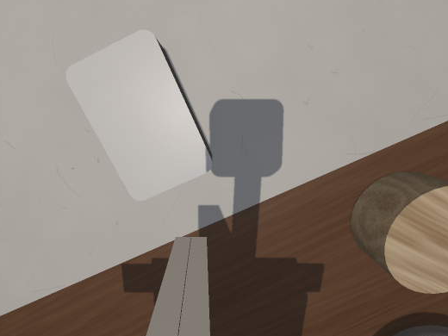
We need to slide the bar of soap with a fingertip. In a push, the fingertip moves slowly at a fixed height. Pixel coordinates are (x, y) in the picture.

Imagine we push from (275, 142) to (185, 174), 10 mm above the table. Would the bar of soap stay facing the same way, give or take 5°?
No.
